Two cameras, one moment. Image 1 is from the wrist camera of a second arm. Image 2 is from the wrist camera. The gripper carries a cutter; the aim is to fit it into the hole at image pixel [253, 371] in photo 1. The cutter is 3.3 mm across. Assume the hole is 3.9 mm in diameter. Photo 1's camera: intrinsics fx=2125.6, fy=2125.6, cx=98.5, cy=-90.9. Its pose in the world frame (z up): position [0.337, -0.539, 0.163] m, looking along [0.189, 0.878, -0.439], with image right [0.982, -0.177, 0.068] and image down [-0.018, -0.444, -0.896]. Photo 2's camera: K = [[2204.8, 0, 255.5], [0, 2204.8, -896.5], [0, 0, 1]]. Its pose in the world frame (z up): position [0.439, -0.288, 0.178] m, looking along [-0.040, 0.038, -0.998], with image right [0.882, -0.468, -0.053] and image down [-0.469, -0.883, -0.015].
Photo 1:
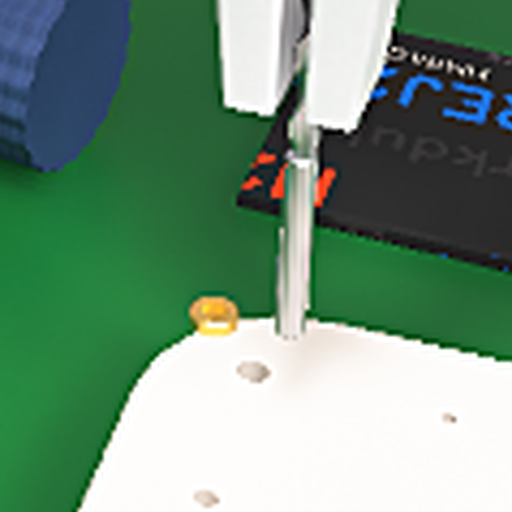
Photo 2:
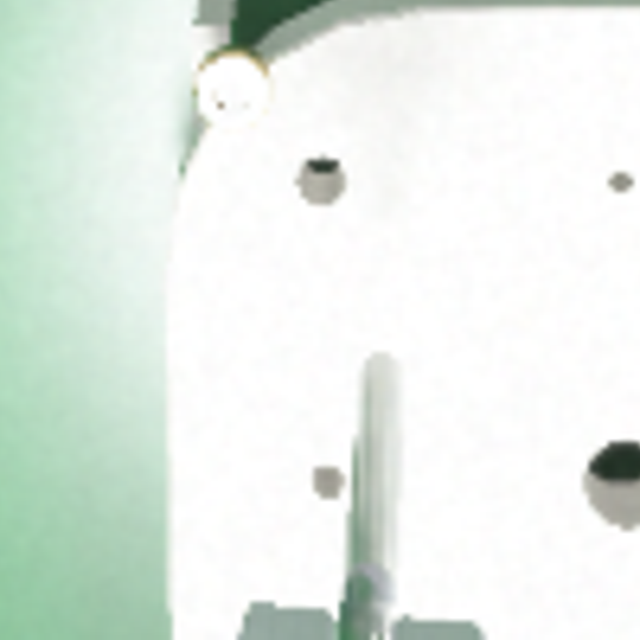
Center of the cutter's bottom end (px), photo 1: [288, 331]
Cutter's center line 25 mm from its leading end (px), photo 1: [304, 132]
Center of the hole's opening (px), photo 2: [321, 181]
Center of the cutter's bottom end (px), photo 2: [383, 373]
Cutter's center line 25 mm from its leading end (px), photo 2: [366, 624]
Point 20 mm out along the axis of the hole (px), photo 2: [314, 326]
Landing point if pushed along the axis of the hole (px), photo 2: [382, 282]
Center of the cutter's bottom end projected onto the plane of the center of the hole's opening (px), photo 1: [277, 421]

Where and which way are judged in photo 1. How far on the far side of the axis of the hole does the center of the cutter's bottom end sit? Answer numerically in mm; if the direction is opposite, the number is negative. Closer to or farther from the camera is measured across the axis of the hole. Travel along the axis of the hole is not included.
-7.9

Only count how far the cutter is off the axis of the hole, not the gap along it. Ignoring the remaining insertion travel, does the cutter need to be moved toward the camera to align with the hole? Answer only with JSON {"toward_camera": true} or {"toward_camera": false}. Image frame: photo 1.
{"toward_camera": false}

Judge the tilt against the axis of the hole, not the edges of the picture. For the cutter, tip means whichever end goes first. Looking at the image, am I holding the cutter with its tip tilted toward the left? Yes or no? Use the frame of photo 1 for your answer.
No

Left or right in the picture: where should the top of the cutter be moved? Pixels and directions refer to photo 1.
Right

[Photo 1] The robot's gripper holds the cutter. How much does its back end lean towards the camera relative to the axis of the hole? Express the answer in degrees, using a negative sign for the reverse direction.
1

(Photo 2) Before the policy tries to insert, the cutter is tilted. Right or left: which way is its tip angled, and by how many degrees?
Right, 2 degrees

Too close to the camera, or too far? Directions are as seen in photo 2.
Too far.

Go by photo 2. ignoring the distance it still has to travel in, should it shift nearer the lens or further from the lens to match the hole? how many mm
nearer the lens, 7.2 mm
